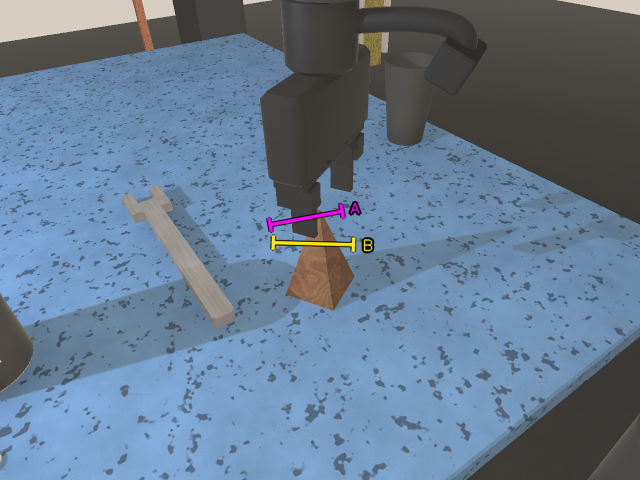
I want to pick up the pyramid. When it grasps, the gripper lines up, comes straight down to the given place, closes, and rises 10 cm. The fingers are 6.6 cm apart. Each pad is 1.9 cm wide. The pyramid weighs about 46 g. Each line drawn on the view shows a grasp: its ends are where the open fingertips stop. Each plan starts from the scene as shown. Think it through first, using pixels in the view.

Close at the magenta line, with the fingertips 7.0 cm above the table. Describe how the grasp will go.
Open fingertips: [270, 224] and [342, 211]
Way in: clear.
The fingers overlap it by 0.5 cm from their tips.
They only catch its edge, so the first finger pushes it aside.
Answer: A finger catches its edge, and pushes it aside.

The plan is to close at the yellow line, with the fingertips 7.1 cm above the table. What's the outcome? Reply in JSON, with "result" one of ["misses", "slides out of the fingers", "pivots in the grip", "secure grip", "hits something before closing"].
Open fingertips: [273, 242] and [353, 244]
Way in: clear.
Between the pads: nothing. They close 0.7 cm to the side of it.
Answer: {"result": "misses"}
